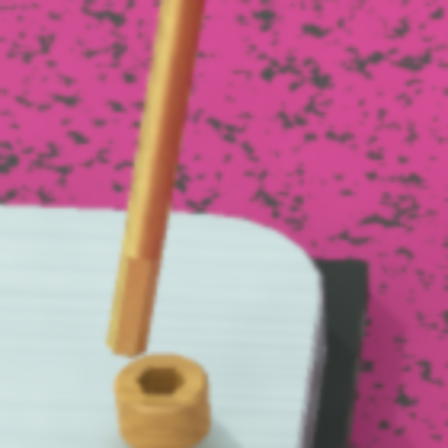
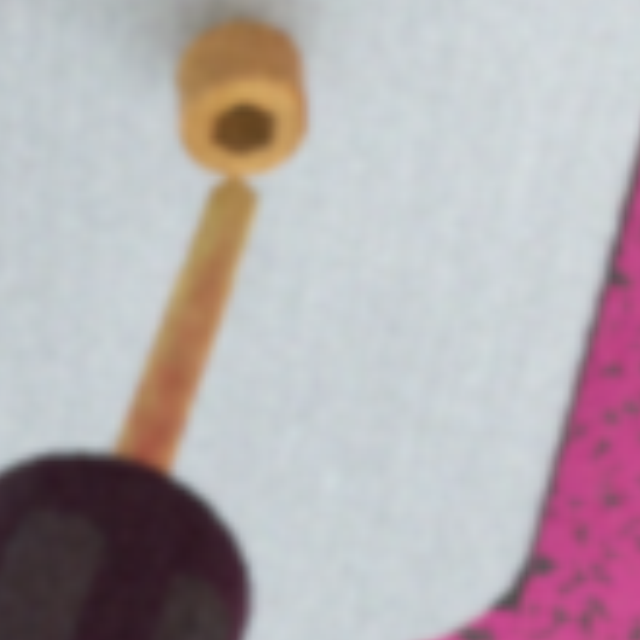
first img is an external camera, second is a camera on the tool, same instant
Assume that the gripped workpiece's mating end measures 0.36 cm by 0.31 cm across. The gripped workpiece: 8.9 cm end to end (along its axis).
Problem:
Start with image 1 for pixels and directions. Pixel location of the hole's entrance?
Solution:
(160, 379)
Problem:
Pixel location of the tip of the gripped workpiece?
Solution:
(125, 350)
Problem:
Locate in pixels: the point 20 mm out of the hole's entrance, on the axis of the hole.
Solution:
(144, 204)
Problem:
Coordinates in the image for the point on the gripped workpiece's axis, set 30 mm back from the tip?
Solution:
(176, 43)
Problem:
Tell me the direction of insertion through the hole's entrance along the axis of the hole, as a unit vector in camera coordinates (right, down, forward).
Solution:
[-0.11, 0.74, 0.67]
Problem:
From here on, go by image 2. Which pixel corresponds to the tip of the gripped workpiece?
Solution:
(234, 199)
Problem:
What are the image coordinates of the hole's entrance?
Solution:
(244, 130)
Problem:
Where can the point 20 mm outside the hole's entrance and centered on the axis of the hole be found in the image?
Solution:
(261, 355)
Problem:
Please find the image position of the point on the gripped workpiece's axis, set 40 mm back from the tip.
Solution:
(102, 571)
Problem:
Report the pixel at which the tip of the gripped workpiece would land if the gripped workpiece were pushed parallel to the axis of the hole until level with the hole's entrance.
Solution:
(232, 167)
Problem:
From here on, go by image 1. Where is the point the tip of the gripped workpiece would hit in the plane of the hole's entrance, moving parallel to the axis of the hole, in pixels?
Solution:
(128, 375)
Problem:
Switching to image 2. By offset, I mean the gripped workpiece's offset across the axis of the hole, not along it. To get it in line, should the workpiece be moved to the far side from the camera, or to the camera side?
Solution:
To the camera side, 2.8 mm.
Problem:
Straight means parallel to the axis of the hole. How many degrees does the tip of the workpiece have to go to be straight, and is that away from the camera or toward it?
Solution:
13°, toward the camera
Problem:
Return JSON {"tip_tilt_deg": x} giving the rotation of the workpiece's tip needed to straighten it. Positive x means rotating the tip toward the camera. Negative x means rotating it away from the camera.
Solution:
{"tip_tilt_deg": 13}
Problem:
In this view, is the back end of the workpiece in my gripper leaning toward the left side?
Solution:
Yes
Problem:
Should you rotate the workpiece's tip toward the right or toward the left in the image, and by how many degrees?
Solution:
Toward the left, 13°
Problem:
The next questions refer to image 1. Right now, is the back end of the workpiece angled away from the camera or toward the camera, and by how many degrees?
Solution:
Away from the camera, 12 degrees
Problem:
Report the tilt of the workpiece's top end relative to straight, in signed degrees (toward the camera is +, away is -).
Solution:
-12°
